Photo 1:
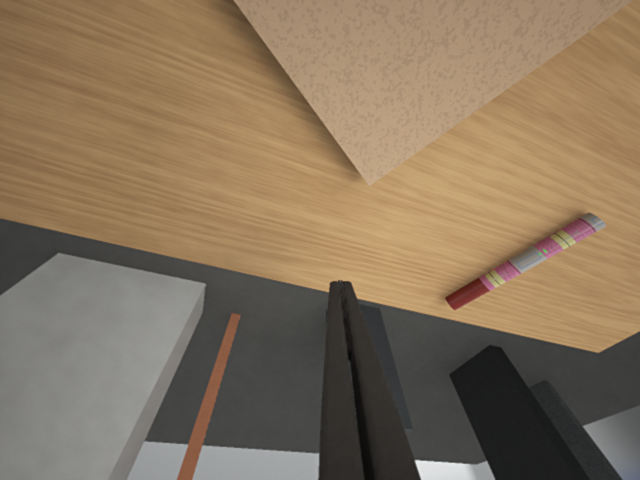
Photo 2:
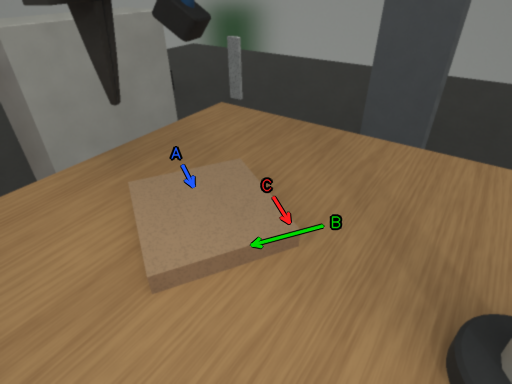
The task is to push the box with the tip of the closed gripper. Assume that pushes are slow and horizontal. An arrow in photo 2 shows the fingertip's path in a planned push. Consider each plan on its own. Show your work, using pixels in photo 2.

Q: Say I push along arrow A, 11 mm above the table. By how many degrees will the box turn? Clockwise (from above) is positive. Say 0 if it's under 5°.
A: Center of mass: (205, 211)
Path: (182, 165) to (193, 186)
The line of the push goes through the center of mass.
That leaves almost no lever to turn it.
Answer: 0

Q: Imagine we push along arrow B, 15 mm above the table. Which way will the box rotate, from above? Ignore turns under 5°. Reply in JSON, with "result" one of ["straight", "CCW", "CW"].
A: Center of mass: (205, 211)
Path: (322, 226) to (252, 244)
Looking along the push, its line passes 71 mm left of the center of mass.
Pushing on the left turns it clockwise.
Answer: {"result": "CW"}
